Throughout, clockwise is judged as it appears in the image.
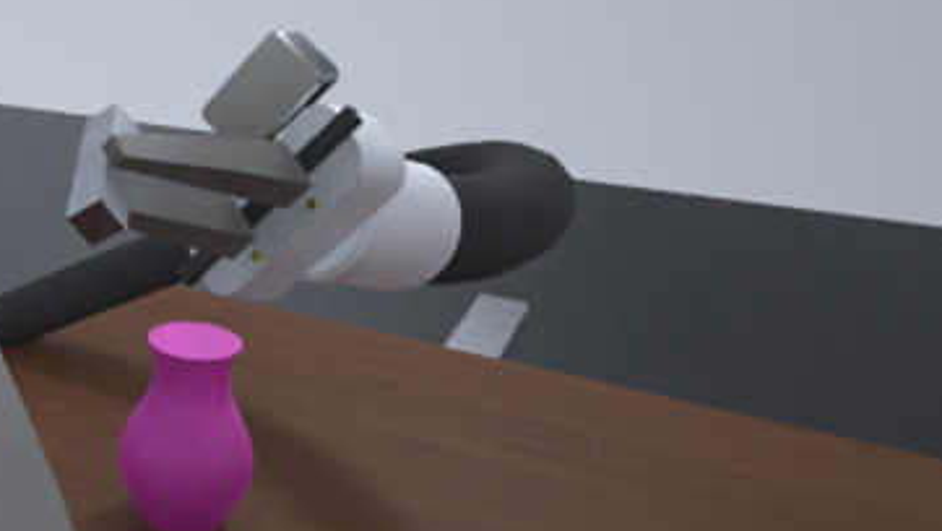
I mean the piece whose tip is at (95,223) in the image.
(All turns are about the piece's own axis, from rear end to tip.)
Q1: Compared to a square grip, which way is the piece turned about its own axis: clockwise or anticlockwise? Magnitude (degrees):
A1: 19 degrees clockwise
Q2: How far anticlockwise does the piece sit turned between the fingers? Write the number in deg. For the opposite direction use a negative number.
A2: -19
